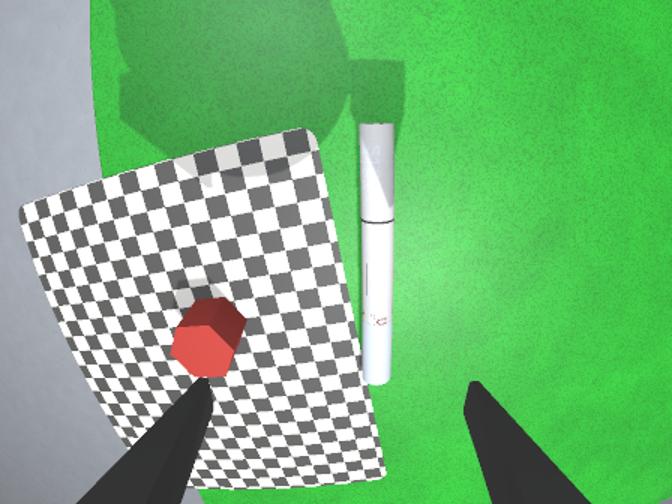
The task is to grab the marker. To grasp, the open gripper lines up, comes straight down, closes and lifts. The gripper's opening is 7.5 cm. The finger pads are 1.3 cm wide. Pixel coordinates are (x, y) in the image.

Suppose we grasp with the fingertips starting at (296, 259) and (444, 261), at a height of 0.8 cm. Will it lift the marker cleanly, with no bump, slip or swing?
Yes.
